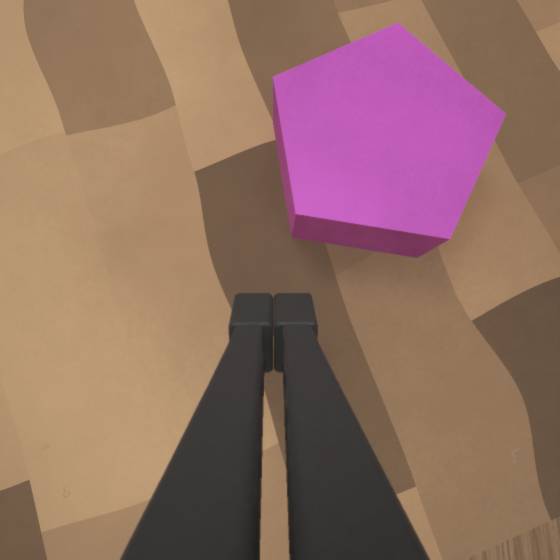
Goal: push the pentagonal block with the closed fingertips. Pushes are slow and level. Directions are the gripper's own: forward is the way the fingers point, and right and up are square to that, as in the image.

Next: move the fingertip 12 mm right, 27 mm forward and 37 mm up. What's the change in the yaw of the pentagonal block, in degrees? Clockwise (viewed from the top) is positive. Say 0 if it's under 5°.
16

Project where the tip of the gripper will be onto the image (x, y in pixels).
(312, 163)

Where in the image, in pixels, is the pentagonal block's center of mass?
(373, 150)

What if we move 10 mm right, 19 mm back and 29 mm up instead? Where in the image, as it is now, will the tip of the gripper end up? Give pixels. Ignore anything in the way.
(325, 239)
